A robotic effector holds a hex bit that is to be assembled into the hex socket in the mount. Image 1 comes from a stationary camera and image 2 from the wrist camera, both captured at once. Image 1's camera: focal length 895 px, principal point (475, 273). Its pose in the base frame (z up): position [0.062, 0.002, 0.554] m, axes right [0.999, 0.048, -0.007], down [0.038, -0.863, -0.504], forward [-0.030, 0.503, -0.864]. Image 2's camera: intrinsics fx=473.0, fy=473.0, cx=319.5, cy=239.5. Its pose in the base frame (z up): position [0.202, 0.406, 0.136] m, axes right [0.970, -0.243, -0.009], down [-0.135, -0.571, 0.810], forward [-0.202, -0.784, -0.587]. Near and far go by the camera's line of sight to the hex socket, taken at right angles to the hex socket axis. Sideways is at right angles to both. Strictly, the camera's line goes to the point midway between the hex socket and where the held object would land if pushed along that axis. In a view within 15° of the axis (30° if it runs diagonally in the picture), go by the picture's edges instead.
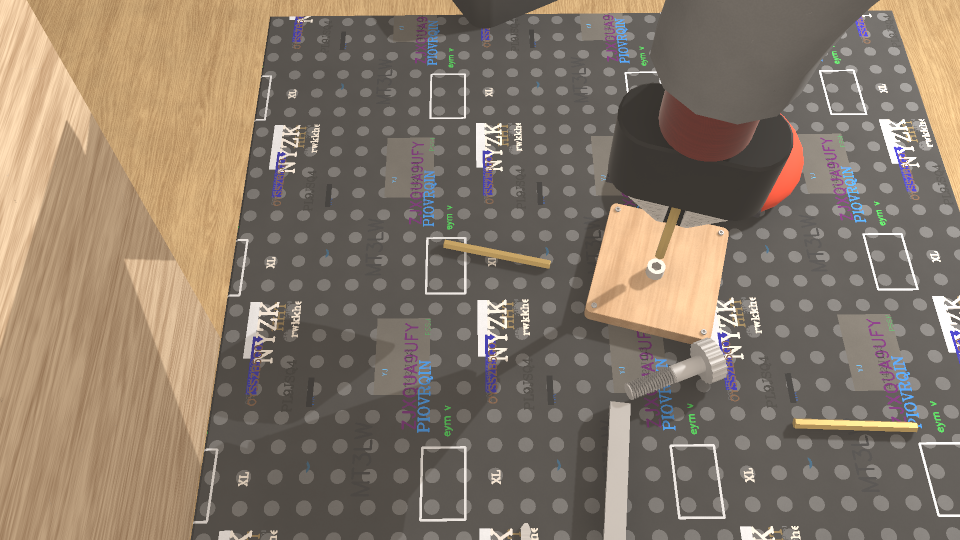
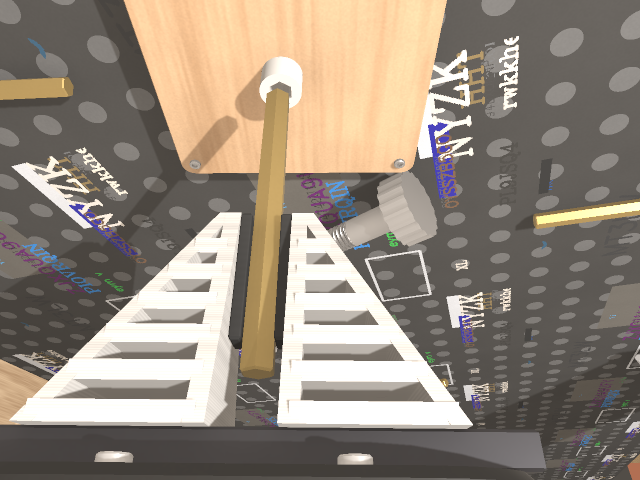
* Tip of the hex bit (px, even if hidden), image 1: (659, 255)
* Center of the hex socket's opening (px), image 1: (656, 266)
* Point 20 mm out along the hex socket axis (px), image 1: (661, 251)
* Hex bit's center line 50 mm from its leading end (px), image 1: (673, 216)
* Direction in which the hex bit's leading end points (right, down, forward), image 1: [0.01, 0.48, 0.88]
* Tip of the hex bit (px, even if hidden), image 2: (278, 97)
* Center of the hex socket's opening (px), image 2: (280, 92)
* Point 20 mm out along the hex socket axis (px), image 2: (276, 138)
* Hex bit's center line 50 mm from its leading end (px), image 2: (266, 247)
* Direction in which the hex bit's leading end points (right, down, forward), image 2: [0.00, -0.83, 0.56]
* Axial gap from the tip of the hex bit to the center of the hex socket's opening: 7.8 mm
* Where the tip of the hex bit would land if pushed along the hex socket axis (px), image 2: (279, 80)
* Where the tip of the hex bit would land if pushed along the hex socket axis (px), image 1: (657, 261)

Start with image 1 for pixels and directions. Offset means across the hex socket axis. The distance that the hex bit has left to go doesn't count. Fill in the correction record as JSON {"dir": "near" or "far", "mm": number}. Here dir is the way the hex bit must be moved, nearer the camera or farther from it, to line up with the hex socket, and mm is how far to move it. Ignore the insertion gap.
{"dir": "near", "mm": 4.0}

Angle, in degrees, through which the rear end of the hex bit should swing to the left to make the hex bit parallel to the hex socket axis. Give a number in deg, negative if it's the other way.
+1

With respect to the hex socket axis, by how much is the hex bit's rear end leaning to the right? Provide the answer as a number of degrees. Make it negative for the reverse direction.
+1

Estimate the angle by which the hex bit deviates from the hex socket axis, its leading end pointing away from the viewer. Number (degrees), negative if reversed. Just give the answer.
+1
